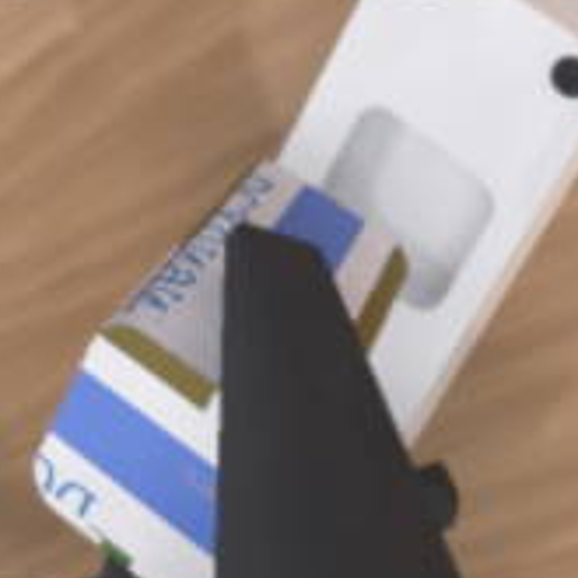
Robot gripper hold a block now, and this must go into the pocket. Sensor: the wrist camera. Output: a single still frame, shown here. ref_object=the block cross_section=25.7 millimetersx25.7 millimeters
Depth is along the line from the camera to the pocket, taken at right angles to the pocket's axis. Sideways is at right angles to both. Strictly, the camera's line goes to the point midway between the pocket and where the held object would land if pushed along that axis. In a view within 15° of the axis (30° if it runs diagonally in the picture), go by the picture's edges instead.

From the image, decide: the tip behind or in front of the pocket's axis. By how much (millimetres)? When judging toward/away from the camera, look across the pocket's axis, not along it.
in front, 3 mm

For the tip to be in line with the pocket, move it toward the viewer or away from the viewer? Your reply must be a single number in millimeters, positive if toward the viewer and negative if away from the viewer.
-3

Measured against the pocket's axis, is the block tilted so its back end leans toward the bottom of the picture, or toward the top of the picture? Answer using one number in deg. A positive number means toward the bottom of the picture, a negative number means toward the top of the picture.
+11

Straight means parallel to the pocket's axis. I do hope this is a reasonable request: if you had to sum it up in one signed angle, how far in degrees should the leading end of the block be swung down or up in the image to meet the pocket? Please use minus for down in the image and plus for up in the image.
-11°

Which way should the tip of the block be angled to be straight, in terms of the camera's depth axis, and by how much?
Toward the camera, 4°

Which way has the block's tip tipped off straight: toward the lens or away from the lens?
Away from the lens, by 4°.

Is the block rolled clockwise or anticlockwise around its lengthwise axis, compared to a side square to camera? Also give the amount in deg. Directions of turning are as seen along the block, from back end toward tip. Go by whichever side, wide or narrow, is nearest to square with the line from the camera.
anticlockwise, 4°
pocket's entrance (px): (398, 207)
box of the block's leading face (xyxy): [183, 147, 420, 398]
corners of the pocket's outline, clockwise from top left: (368, 93), (505, 195), (429, 323), (302, 217)
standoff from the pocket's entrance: 38 mm
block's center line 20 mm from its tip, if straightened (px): (216, 331)
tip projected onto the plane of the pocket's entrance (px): (408, 191)
